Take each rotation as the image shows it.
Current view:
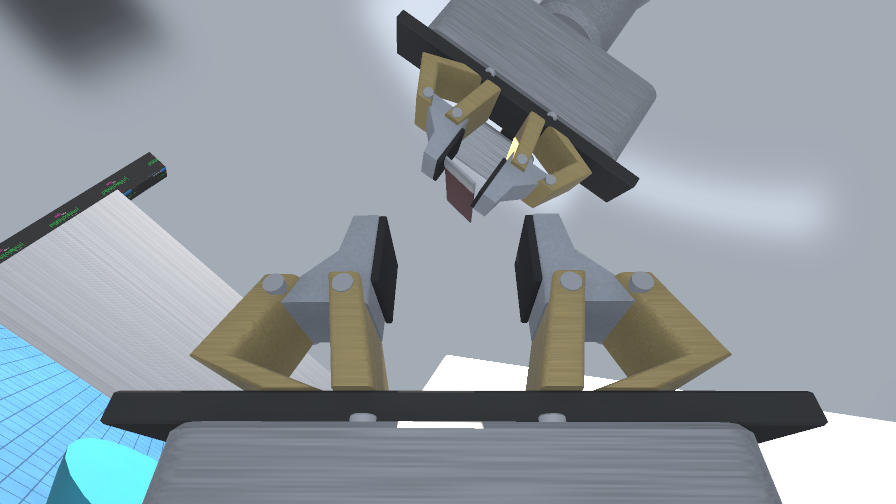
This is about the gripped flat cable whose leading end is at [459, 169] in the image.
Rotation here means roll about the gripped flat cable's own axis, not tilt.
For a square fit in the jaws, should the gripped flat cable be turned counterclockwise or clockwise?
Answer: counterclockwise
